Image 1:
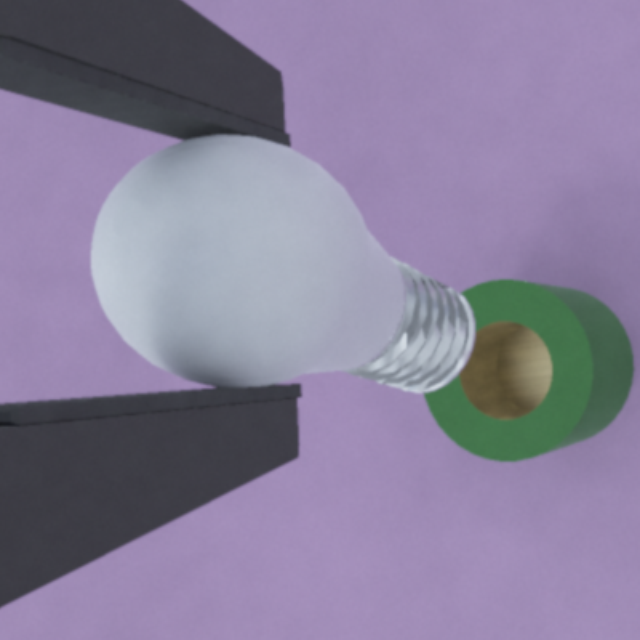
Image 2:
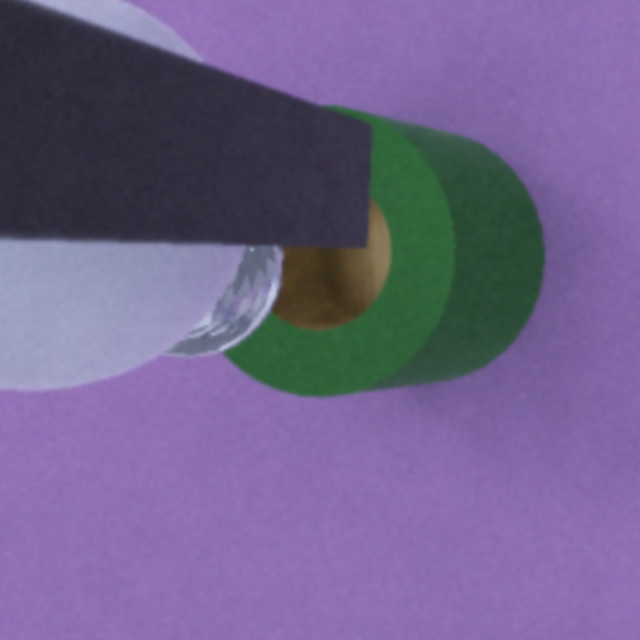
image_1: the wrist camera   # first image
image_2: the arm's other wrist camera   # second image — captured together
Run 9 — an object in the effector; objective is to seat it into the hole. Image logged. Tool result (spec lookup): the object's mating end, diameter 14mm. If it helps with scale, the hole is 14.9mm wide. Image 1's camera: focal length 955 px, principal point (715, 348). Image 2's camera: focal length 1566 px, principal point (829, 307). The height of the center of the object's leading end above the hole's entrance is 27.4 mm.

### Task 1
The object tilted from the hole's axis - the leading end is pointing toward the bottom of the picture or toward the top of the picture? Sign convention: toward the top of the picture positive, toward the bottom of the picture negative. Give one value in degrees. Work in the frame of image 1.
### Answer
-15
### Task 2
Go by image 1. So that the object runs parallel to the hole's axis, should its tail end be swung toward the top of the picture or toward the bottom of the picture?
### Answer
Down
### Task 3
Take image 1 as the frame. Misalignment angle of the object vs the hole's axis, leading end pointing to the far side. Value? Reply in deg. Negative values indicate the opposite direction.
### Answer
-10
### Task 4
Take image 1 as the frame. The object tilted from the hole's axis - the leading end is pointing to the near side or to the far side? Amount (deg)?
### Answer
Near side, 10°
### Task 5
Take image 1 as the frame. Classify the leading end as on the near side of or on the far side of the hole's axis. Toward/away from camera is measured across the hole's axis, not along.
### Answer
Near side
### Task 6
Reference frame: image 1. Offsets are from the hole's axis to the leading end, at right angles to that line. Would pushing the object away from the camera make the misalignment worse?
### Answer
No
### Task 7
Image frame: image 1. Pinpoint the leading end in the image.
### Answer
(430, 339)
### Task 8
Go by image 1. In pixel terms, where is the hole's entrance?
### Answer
(505, 370)
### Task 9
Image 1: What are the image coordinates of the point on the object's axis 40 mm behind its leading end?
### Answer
(137, 222)
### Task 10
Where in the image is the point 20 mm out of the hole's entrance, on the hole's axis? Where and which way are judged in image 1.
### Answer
(444, 375)
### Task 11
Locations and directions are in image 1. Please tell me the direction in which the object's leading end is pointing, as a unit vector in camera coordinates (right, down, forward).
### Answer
[0.35, 0.24, 0.91]
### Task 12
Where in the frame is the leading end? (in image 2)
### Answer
(192, 270)
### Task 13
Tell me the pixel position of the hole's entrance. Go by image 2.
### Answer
(317, 251)
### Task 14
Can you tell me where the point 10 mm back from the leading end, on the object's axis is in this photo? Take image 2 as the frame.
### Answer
(148, 246)
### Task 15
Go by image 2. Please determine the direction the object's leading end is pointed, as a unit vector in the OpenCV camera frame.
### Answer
[-0.09, 0.15, 0.99]
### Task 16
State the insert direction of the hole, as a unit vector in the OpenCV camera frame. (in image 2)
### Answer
[0.18, -0.01, 0.98]
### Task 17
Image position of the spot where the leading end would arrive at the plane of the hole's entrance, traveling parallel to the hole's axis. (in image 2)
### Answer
(362, 274)
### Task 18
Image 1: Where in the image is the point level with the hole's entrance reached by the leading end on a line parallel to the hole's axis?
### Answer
(516, 339)
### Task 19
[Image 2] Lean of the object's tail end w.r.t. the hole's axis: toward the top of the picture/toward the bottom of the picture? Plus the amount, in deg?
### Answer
Up, 10°
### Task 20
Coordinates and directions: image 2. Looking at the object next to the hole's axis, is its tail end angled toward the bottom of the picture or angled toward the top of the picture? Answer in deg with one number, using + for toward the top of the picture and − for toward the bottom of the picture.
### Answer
+10
